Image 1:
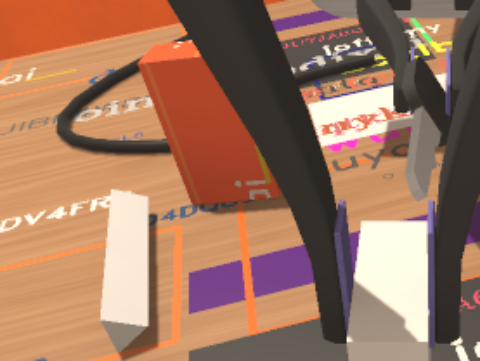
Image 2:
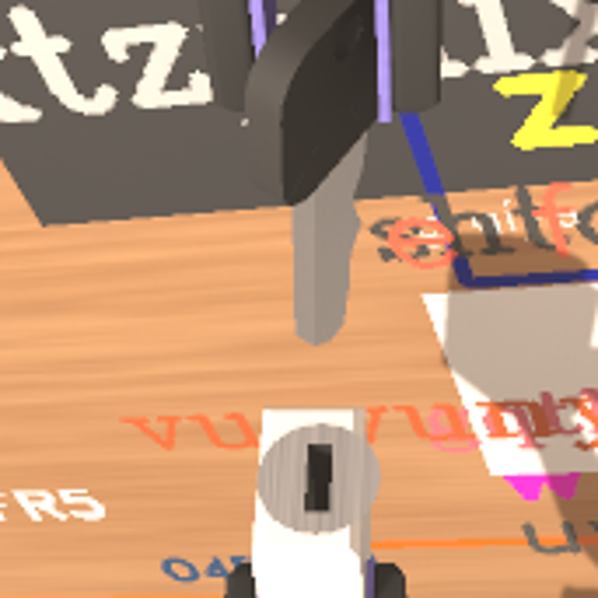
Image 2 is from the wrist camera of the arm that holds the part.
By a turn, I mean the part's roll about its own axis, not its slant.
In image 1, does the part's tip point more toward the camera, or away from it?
Toward
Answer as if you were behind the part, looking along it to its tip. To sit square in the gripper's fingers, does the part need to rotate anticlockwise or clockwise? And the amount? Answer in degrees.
32° anticlockwise
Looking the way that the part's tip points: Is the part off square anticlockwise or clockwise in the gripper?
Clockwise
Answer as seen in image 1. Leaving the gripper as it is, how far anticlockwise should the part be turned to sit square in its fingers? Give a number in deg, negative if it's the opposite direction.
-32
